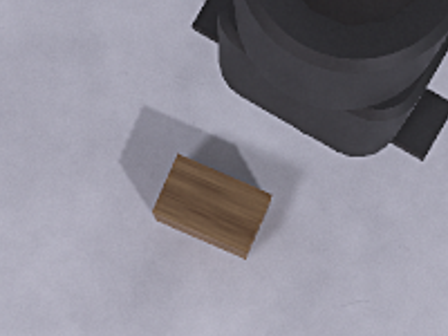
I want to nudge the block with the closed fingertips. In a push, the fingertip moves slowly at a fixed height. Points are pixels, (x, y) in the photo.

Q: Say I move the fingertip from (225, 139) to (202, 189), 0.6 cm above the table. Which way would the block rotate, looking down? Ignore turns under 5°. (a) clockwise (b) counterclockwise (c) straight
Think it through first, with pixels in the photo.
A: In the photo, it goes mostly down.
The center of mass is at (212, 207).
The push's line passes left of the center of mass.
Pushing down, left of the center of mass, turns it counterclockwise.
Answer: b
